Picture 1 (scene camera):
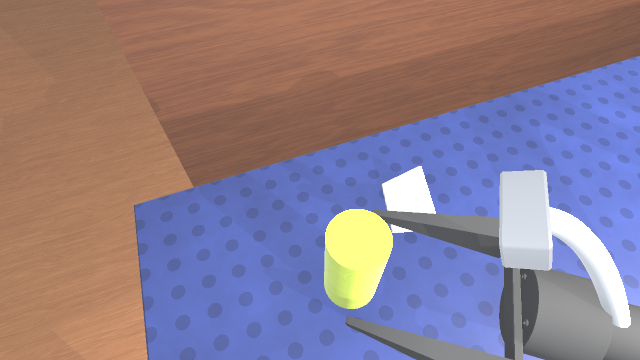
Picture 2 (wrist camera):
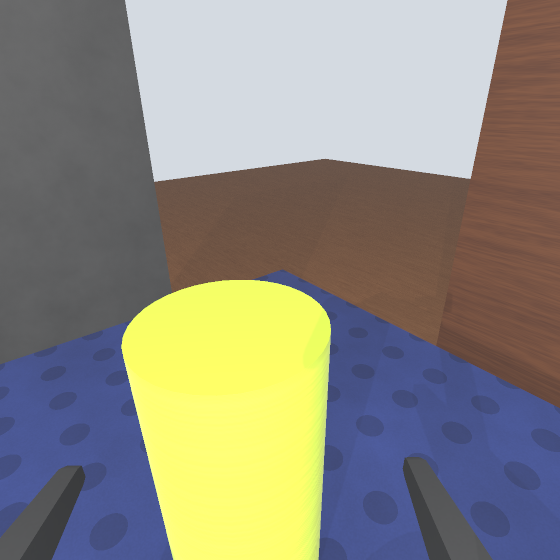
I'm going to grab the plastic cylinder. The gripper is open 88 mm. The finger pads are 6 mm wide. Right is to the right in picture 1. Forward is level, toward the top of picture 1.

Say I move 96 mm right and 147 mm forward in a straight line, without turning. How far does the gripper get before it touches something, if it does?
About 24 mm
